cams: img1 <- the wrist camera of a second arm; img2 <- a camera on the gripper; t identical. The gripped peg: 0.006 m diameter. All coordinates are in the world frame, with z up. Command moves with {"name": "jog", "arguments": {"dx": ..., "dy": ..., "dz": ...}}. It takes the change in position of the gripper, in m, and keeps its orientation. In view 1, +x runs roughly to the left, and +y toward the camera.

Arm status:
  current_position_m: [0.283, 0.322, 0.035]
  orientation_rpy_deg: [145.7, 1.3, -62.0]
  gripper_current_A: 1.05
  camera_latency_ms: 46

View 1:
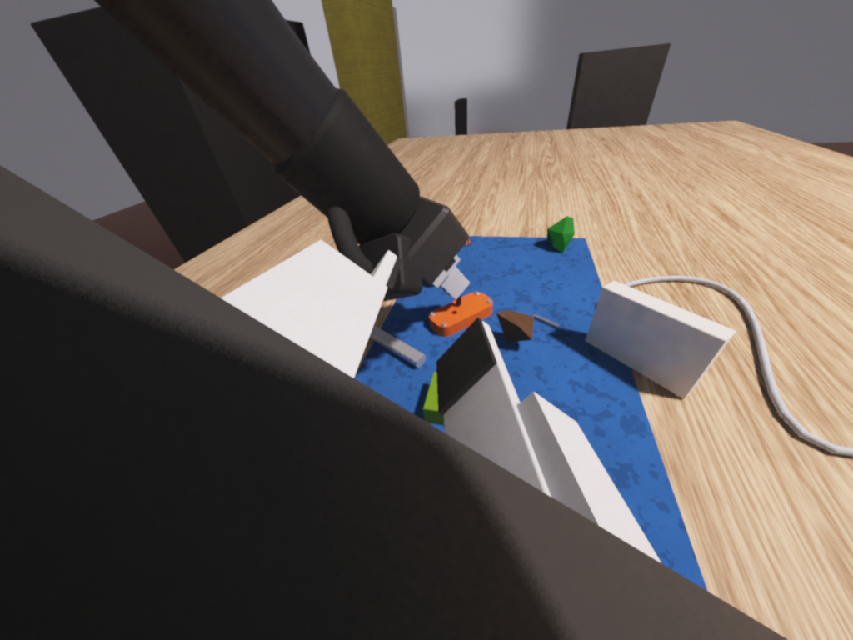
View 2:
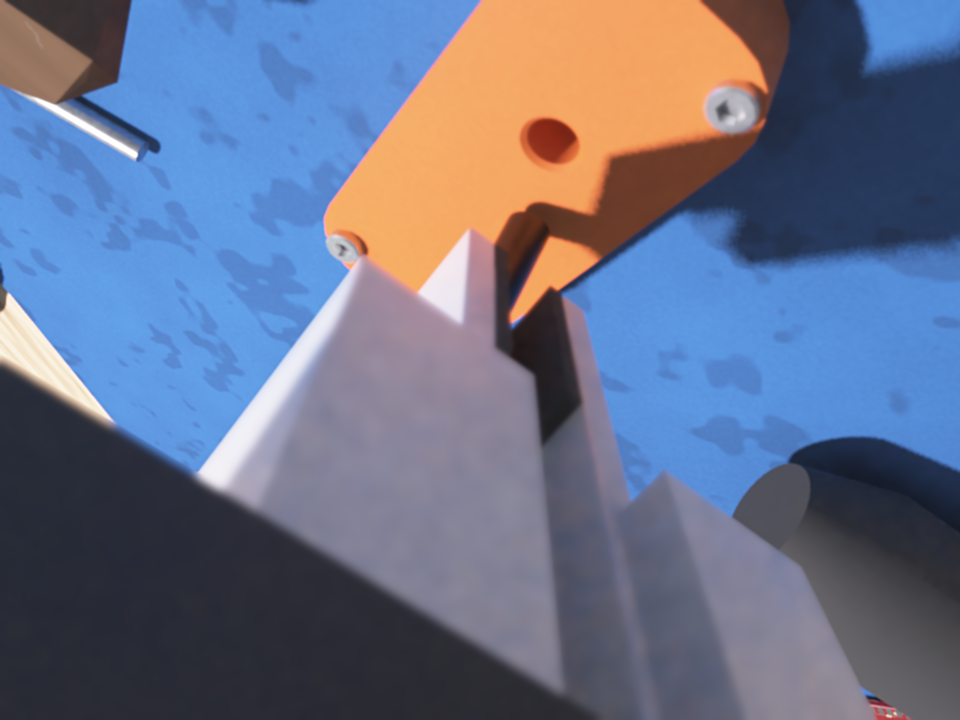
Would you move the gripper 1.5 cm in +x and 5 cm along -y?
{"name": "jog", "arguments": {"dx": 0.015, "dy": -0.050, "dz": 0.000}}
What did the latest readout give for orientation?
[145.7, 1.3, -62.0]
